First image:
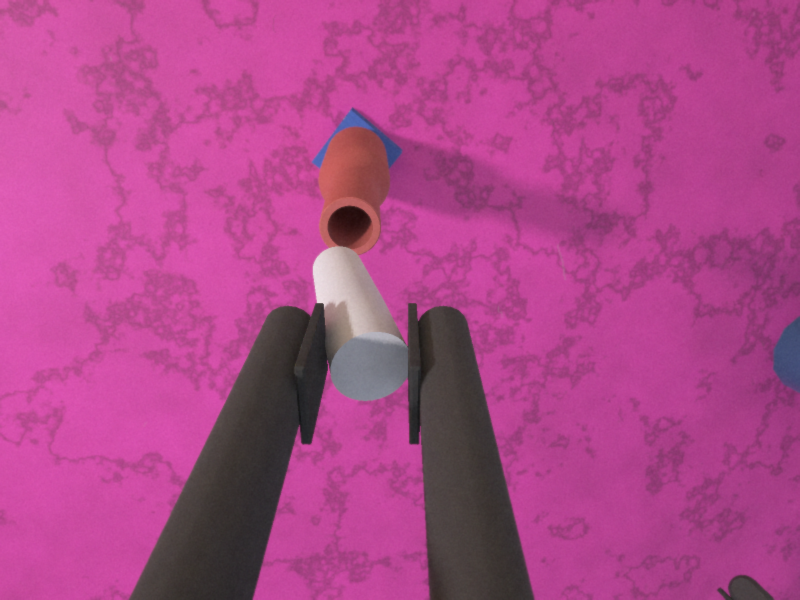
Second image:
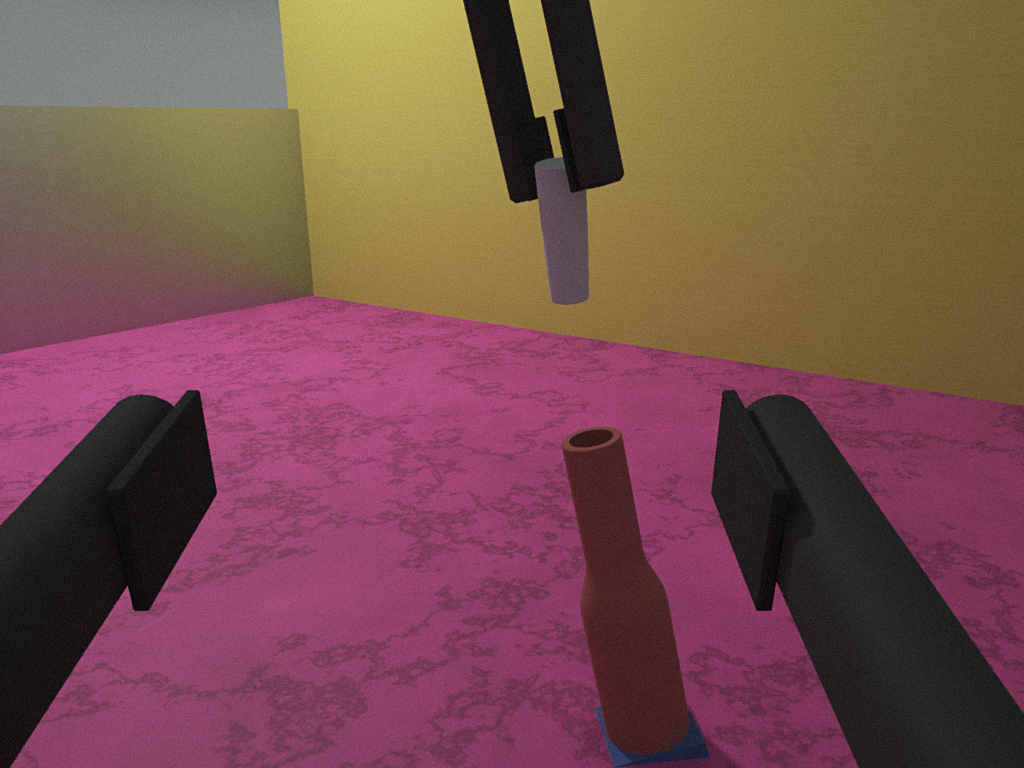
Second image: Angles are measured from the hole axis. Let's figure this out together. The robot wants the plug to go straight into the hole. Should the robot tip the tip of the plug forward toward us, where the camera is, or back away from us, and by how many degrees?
Forward toward us, 9 degrees.

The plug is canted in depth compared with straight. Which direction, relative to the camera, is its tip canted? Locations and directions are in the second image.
Away from the camera

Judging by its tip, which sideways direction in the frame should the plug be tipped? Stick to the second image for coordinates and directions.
Right

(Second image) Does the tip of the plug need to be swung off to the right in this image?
Yes.

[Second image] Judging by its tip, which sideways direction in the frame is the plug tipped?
Left

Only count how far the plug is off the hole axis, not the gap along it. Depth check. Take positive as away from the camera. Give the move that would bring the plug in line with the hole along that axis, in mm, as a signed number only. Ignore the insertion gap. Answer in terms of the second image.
-4

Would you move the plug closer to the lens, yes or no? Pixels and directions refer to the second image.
Yes

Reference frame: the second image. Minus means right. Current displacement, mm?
-2 mm

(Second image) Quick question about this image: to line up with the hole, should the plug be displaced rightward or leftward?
It should be displaced leftward.
